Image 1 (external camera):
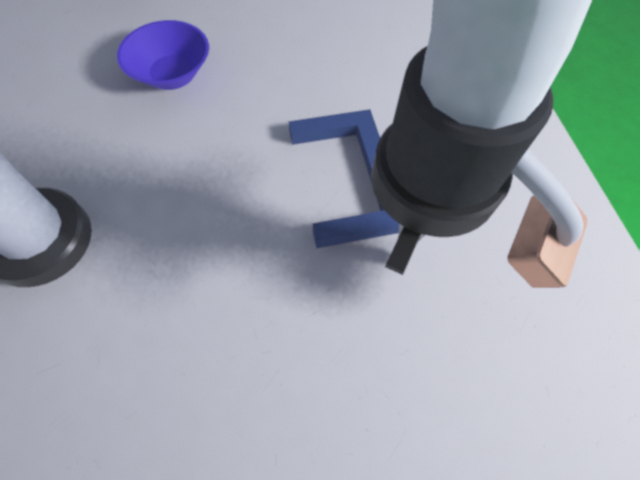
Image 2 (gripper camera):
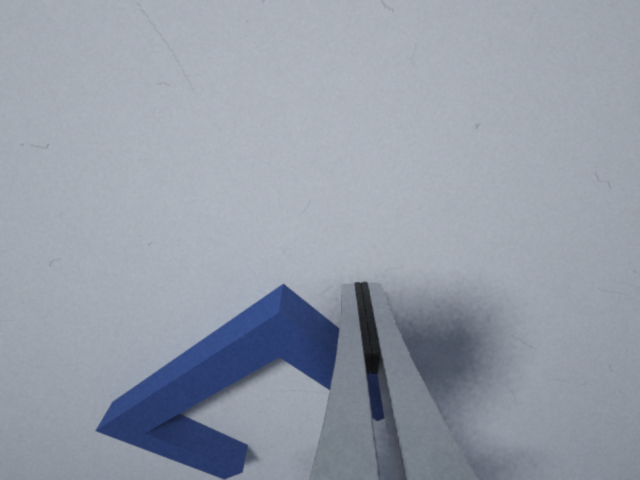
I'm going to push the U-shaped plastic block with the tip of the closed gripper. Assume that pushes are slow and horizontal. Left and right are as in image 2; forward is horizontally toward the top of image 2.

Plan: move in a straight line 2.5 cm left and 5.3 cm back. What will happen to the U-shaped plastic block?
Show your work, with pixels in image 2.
The push goes from (360, 291) to (297, 376).
In image 2, it goes mostly down.
The center of mass is at (227, 395).
The push's line passes right of the center of mass.
Pushing down, right of the center of mass, turns it clockwise.
Answer: It slides, and turns clockwise by about 10° (seen from above).
